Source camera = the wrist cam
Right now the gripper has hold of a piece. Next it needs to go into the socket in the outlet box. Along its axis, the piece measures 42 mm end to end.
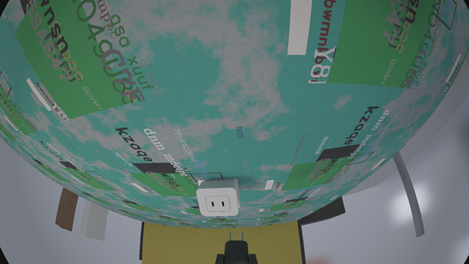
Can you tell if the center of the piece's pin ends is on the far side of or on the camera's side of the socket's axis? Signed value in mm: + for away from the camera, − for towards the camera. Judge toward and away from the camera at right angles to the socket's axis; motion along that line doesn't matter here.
+11.4

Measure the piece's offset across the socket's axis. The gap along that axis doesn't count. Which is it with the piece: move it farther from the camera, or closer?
Move it closer to the camera, 11.4 mm.

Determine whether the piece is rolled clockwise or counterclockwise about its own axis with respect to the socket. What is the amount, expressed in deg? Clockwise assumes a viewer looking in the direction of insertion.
clockwise, 5°

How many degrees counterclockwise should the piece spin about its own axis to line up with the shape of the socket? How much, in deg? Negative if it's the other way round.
+5

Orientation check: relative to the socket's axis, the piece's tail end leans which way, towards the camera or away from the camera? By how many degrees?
away, 2°

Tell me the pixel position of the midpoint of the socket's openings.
x=217, y=204

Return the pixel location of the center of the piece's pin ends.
x=236, y=233

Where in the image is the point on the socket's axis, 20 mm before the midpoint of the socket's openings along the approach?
x=215, y=213

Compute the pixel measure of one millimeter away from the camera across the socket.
0.7

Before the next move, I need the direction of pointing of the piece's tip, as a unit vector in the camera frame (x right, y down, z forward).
[0.00, -0.19, 0.98]

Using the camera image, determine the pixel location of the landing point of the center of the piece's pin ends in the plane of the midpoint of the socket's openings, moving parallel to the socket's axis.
x=237, y=213
